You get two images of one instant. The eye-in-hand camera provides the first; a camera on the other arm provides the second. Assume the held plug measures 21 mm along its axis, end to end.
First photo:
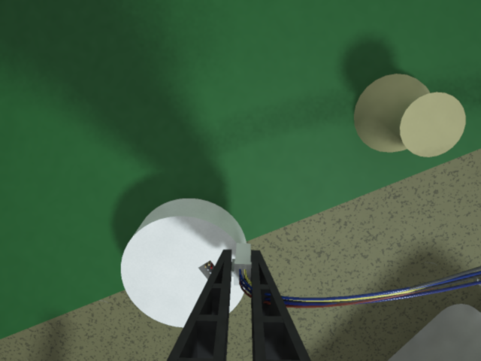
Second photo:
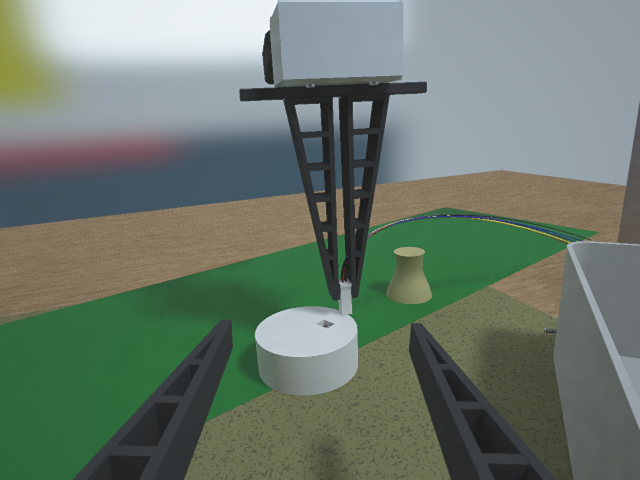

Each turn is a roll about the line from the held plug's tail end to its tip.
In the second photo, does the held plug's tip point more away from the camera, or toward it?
away
